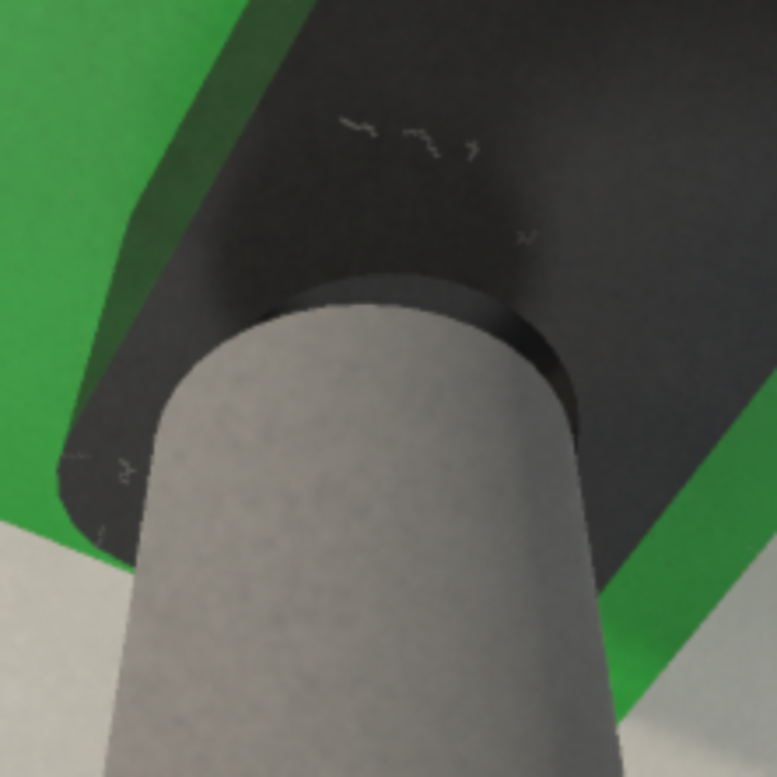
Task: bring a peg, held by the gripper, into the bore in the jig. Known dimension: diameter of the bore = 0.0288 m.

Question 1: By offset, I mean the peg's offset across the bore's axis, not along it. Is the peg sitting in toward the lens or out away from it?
in

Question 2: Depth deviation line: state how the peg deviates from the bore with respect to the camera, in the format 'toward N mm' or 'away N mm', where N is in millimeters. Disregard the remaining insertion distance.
toward 7.8 mm

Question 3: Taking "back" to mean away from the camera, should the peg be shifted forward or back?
back

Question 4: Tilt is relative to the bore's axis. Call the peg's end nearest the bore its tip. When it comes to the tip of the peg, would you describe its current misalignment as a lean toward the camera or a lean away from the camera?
Toward

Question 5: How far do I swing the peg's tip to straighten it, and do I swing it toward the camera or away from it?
6°, away from the camera

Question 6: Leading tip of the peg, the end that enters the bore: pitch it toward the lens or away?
Away

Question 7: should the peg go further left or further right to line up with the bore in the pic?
further right

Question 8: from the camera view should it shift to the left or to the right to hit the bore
to the right

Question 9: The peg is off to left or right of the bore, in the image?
Left
